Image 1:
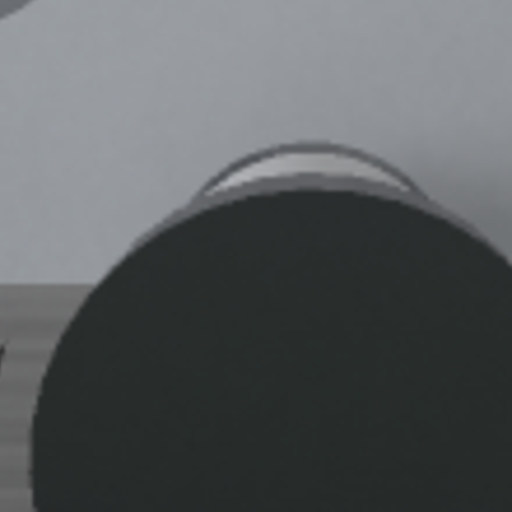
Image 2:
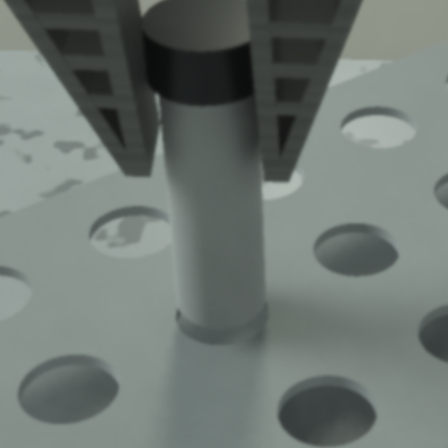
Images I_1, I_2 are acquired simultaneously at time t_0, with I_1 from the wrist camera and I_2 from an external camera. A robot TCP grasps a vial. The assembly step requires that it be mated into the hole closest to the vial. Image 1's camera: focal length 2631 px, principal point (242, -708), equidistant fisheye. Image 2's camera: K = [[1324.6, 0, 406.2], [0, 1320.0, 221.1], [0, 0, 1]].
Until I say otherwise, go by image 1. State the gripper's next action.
It's lined up and straight, so slide it straight in.
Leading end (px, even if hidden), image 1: (310, 292)
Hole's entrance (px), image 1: (310, 288)
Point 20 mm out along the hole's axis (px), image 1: (311, 335)
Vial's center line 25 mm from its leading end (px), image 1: (311, 356)
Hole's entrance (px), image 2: (222, 313)
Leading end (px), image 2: (222, 303)
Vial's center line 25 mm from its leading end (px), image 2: (214, 175)
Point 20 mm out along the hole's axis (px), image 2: (216, 214)
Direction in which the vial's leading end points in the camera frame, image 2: [-0.04, 0.80, 0.60]
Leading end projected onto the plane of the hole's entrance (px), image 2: (222, 313)
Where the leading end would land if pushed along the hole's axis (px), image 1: (310, 288)
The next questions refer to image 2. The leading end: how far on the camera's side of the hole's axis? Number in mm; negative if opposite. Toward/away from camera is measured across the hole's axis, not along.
0
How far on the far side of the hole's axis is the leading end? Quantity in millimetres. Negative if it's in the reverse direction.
0
